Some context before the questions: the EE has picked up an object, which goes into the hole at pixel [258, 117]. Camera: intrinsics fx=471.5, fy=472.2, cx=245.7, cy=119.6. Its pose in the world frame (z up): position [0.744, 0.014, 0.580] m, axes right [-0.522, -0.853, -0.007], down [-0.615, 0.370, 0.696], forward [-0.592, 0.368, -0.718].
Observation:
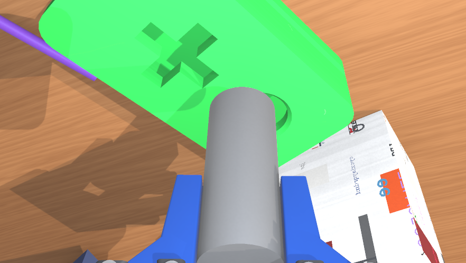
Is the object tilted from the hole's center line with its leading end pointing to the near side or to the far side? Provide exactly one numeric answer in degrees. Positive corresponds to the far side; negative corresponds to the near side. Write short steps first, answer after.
Leading end at (242,111)
50 mm back along its center line: (240,235)
If it were straight, that would be at (239,235)
The difference has a component of 0.3 px to the far side
At about 1.98 px/mm, that's 0.3 / 1.98 = 0.2 mm
Its rear end leans asin(0.2 / 50) = 0° that way
Final answer: 0
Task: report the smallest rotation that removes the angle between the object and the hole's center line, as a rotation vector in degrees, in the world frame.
[0, 0, 0]
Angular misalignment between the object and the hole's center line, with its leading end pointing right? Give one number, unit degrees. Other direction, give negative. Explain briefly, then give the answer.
Leading end at (242,111)
50 mm back along its center line: (240,235)
If it were straight, that would be at (239,235)
The difference has a component of 0.8 px right
At about 3.6 px/mm, that's 0.8 / 3.6 = 0.2 mm
Its rear end leans asin(0.2 / 50) = 0° that way
Final answer: 0
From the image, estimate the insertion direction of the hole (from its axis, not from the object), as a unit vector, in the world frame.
[0.00, 0.00, -1.00]
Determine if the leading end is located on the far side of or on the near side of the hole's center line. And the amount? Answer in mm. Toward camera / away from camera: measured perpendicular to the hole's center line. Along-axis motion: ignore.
18.1 mm to the near side
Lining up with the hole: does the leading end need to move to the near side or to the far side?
far side
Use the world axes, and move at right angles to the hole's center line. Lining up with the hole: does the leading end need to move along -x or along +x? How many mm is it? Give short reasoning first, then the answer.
Move right ≈ 6.0 mm, along [-0.52, -0.86, 0.00]
Move to the far side ≈ 18.1 mm, along [-0.86, 0.52, 0.00]
x: 6.0 × -0.52 + 18.1 × -0.86 = -18.7 mm
Final answer: 18.7 mm -x
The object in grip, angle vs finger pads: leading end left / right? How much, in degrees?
0°
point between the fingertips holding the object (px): (241,187)
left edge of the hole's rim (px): (228,117)
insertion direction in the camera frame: [0.01, -0.70, 0.72]
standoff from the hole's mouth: 15.7 mm
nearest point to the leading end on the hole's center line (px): (258,146)
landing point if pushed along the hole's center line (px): (242,83)
